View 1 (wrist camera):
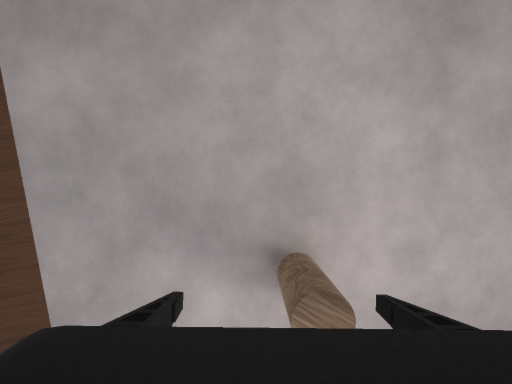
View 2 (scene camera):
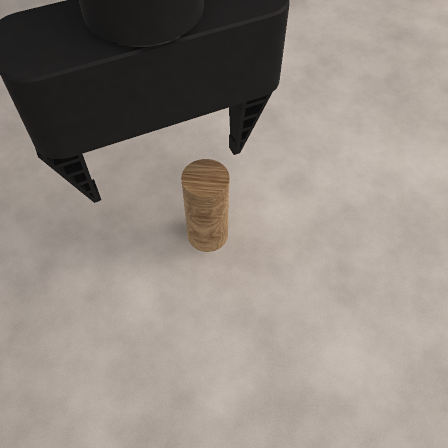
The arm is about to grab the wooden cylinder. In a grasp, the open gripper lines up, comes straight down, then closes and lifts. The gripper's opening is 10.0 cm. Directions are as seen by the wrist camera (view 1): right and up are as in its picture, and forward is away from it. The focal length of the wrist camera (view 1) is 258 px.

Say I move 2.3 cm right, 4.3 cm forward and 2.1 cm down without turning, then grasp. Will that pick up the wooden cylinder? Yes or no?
Yes

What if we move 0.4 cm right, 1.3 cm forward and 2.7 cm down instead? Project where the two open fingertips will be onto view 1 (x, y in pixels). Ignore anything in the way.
(196, 337) and (371, 339)

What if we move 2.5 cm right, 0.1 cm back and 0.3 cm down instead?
(231, 307) and (424, 310)

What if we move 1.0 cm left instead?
(164, 300) and (356, 302)

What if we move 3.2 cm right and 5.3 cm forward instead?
(248, 269) and (385, 271)

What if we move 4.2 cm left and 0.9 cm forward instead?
(111, 293) and (292, 295)

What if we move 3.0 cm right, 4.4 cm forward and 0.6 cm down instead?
(245, 282) and (389, 284)
